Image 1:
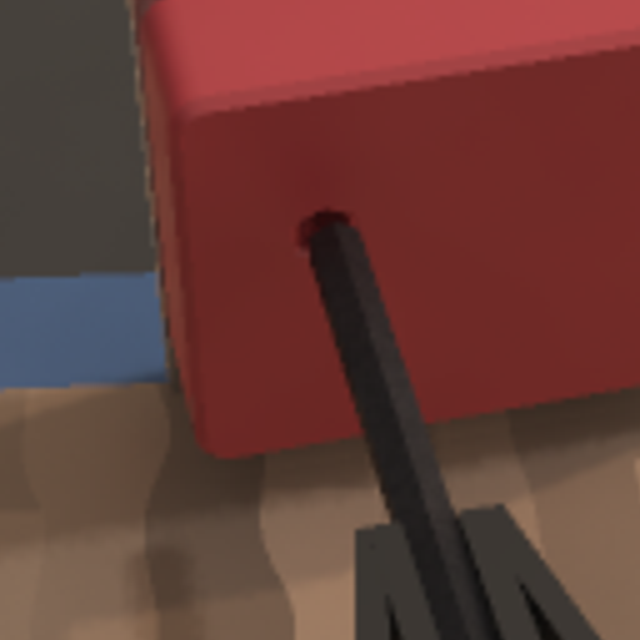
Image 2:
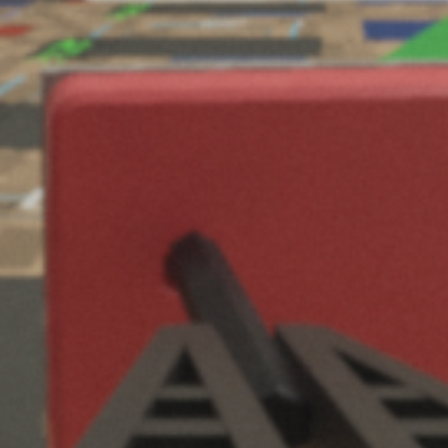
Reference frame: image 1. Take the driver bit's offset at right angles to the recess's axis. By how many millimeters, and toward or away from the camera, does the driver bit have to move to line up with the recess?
2 mm away from the camera.
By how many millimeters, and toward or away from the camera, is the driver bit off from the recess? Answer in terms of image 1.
2 mm toward the camera.
